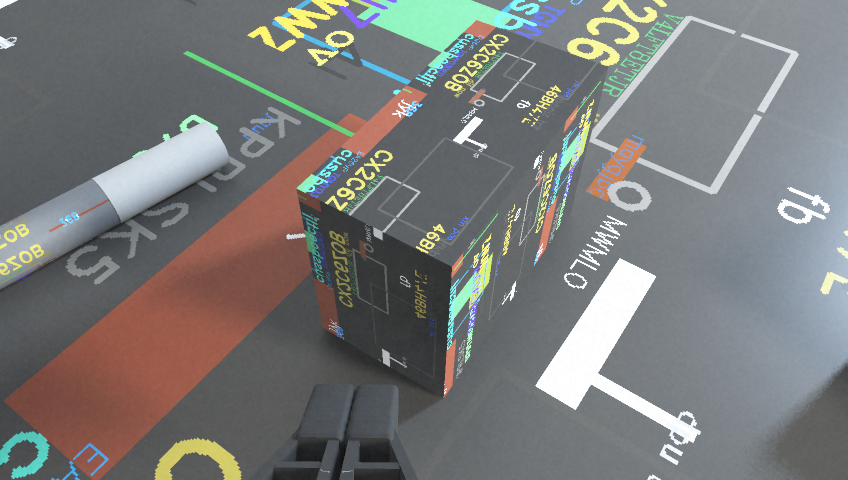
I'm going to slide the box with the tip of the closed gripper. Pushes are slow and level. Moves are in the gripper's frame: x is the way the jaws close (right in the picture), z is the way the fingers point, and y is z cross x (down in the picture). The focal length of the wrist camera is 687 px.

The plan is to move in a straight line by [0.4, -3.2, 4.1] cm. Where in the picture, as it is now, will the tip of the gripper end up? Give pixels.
[386, 230]

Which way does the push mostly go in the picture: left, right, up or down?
up

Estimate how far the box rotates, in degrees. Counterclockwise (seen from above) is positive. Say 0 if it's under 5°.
-8

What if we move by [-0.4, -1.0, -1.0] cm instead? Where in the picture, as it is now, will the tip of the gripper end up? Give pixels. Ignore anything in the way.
[327, 400]

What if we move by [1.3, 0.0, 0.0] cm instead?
[418, 424]

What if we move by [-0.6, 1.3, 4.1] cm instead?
[348, 395]

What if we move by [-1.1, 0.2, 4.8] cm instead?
[333, 346]
